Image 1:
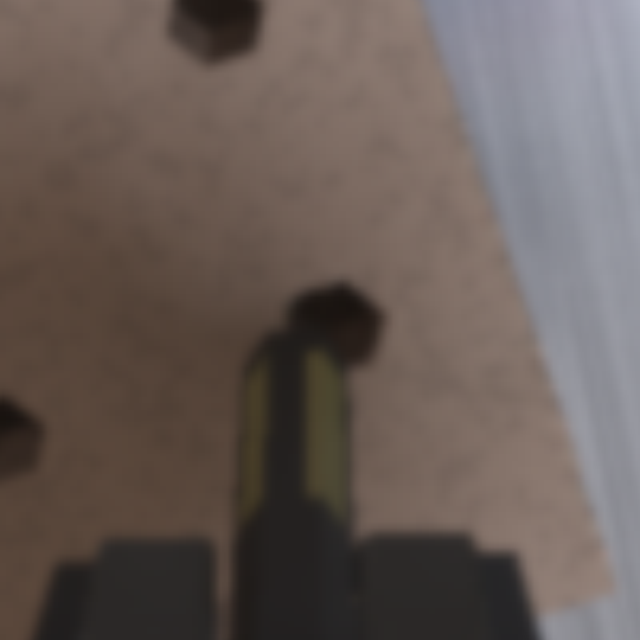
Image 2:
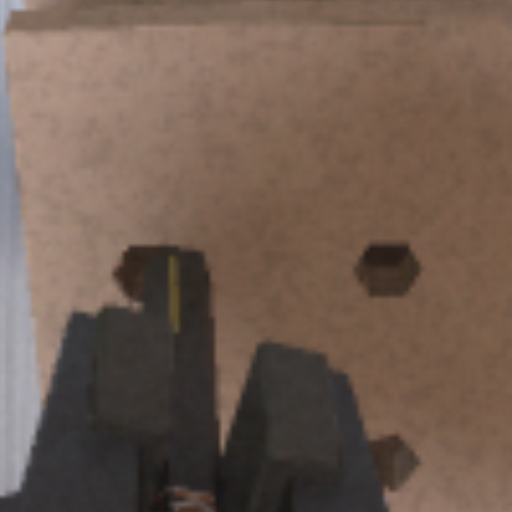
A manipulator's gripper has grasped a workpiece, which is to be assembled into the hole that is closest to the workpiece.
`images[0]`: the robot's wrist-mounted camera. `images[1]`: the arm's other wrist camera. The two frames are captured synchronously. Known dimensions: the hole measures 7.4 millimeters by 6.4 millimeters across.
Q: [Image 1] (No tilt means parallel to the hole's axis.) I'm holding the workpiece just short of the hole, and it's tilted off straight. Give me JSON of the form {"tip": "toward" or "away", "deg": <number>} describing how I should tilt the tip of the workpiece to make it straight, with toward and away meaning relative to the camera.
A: {"tip": "away", "deg": 3}
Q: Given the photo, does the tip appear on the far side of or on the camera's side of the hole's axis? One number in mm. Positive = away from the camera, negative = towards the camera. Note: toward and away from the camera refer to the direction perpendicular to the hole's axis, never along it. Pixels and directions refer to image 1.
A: 1.6
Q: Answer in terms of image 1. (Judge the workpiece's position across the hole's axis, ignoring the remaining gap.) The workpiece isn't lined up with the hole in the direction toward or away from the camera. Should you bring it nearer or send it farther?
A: Nearer
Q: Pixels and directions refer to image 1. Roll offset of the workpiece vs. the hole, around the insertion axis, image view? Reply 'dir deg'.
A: cw 18
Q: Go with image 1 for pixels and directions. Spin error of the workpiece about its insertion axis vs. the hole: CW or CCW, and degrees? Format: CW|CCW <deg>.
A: CW 18
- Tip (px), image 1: (295, 369)
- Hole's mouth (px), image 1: (332, 331)
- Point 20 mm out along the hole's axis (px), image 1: (348, 496)
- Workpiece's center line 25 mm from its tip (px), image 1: (292, 617)
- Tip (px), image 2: (177, 275)
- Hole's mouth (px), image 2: (149, 275)
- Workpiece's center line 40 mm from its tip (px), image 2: (180, 496)
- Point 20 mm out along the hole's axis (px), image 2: (136, 379)
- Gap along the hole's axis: 1.8 mm
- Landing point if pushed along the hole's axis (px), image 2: (178, 267)
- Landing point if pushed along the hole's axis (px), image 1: (295, 356)
